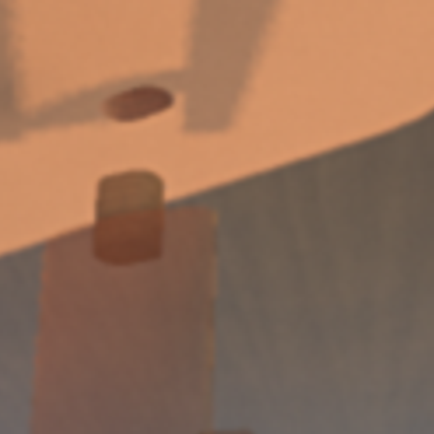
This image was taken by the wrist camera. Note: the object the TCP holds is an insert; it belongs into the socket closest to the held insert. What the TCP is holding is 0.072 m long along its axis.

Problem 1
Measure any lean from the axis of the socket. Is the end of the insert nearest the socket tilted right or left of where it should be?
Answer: right
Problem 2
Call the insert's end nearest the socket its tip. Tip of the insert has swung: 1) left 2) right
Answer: 2
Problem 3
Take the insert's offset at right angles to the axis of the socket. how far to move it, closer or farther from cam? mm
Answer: farther, 2.1 mm
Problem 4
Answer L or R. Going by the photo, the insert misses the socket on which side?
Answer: L
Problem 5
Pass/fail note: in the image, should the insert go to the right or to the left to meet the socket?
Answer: To the right
